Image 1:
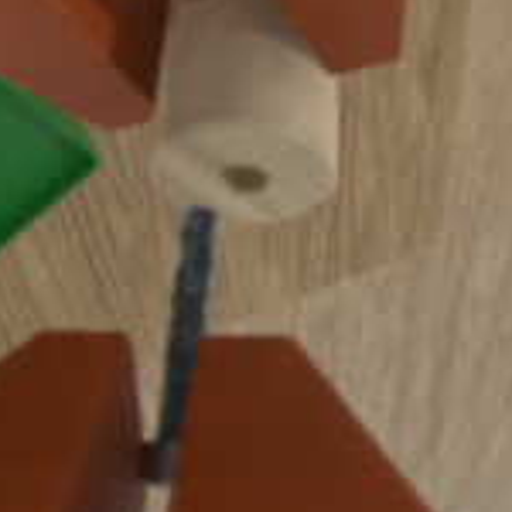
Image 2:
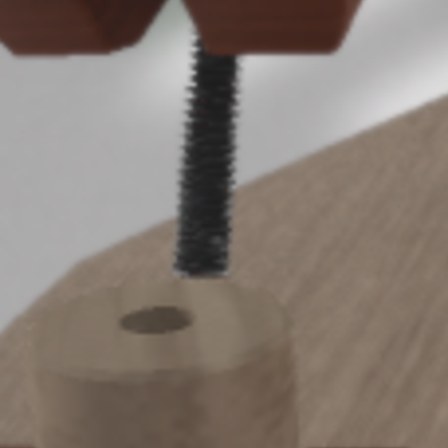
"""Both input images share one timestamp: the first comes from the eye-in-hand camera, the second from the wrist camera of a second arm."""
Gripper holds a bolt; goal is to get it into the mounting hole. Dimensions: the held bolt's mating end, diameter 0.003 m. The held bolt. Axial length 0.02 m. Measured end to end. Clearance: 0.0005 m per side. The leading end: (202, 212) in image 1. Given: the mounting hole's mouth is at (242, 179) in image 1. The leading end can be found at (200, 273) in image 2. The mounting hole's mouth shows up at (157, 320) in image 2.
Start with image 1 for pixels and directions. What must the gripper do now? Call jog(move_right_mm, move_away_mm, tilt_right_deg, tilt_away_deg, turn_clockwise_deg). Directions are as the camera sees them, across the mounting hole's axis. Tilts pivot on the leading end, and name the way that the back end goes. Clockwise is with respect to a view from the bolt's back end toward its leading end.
jog(2.9, -0.2, 3, -8, 0)
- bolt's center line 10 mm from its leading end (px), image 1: (185, 345)
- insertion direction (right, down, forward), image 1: [0.01, -0.87, 0.50]
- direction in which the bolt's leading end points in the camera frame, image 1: [0.08, -0.92, 0.38]
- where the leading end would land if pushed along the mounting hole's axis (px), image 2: (203, 327)
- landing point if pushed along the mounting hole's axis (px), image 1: (204, 178)
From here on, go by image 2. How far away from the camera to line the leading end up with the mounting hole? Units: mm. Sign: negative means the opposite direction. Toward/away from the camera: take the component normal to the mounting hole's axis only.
1.6
